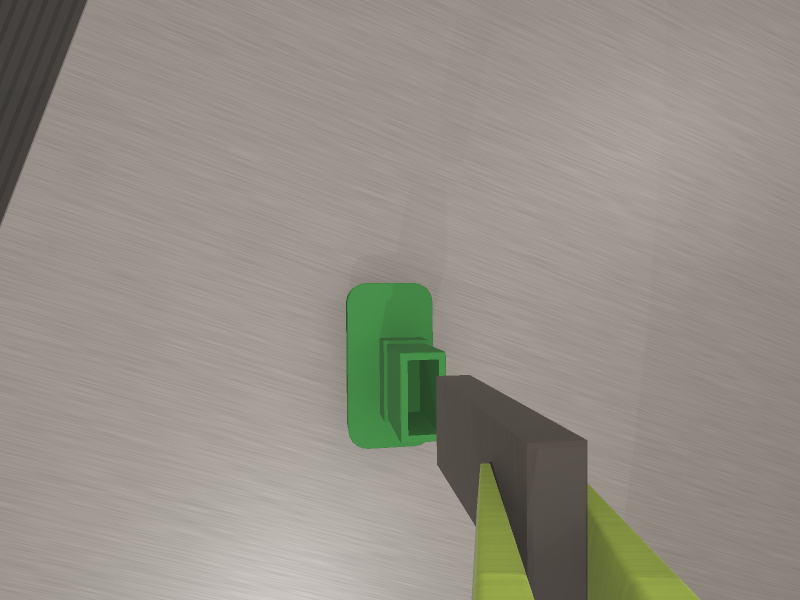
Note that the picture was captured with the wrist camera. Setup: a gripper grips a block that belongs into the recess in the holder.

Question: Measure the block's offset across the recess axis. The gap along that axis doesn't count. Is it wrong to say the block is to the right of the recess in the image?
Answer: No
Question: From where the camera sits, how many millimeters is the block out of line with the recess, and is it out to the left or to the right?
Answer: 2.3 mm, to the right
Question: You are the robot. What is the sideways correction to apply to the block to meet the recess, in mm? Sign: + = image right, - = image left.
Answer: -2.3 mm
